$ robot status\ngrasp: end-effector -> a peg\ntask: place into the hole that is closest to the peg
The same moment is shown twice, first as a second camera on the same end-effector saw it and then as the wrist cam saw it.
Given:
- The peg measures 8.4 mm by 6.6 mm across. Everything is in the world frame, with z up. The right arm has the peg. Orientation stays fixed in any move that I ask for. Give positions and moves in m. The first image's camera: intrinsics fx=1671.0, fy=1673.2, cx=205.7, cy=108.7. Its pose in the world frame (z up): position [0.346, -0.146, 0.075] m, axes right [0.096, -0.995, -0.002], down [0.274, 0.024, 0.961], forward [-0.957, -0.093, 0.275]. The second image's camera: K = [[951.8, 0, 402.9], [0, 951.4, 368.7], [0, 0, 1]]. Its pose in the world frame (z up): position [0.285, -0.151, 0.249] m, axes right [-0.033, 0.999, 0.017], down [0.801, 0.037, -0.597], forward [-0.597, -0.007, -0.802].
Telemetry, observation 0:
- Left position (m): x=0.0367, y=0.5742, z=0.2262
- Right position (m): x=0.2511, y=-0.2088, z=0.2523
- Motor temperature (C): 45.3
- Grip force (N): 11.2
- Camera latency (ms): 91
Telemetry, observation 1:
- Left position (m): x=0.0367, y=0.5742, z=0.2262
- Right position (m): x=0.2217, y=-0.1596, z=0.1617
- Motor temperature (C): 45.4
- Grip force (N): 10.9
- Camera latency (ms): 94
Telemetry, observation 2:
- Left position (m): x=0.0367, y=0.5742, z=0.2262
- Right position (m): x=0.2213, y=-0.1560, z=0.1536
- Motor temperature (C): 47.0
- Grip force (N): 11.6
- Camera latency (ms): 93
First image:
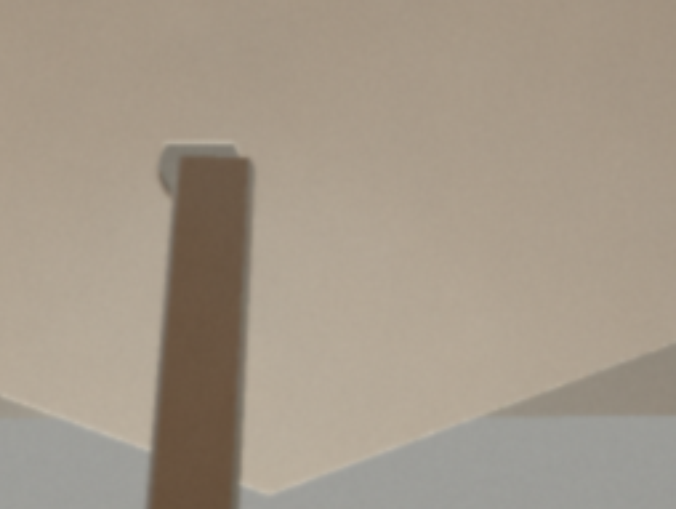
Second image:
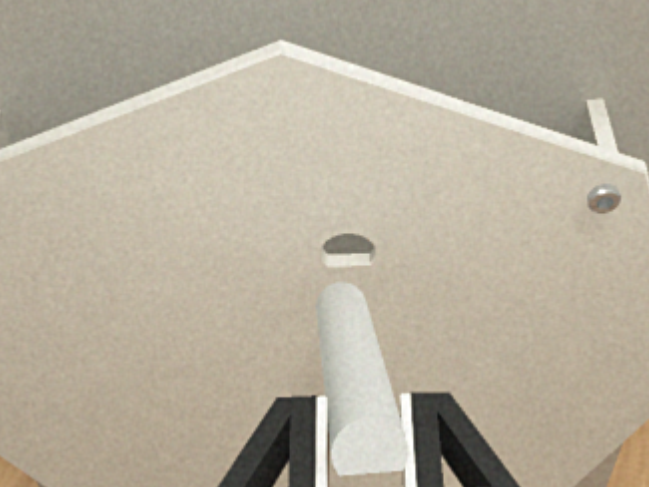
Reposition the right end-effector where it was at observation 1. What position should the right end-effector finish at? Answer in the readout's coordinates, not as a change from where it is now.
x=0.2217, y=-0.1596, z=0.1617
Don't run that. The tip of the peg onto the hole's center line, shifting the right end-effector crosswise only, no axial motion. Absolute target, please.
x=0.2212, y=-0.1546, z=0.1563
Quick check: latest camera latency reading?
93 ms
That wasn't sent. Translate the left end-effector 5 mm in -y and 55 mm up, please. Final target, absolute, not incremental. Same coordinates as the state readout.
x=0.0367, y=0.5692, z=0.2812
